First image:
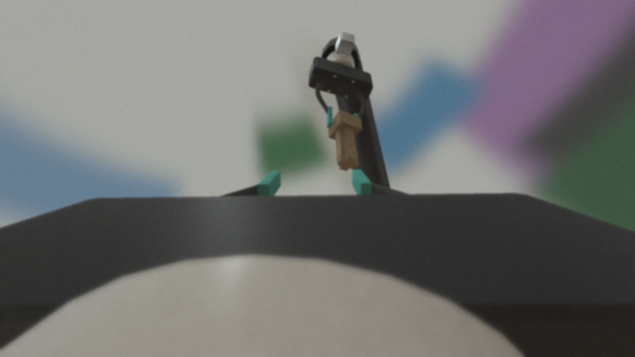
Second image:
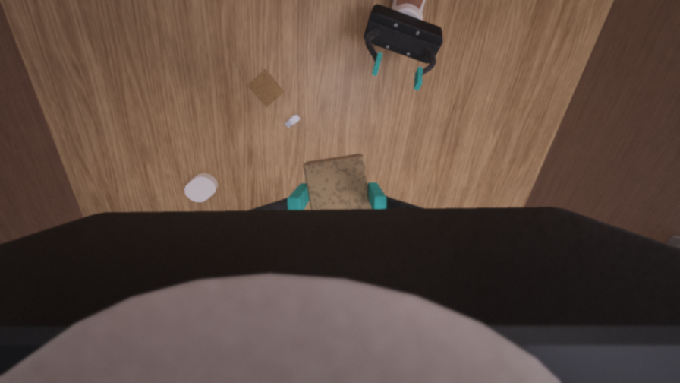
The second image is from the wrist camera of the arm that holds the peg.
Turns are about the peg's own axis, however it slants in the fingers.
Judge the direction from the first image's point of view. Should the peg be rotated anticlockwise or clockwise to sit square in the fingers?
anticlockwise
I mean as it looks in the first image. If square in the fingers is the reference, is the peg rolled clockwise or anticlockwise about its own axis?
clockwise
